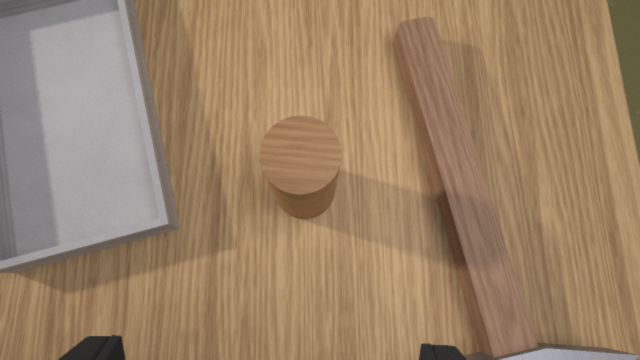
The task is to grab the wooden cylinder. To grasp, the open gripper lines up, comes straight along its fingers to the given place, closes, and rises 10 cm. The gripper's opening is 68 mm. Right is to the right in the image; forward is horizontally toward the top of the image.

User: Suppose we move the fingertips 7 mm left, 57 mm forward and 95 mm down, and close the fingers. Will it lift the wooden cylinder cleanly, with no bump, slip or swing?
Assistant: No.
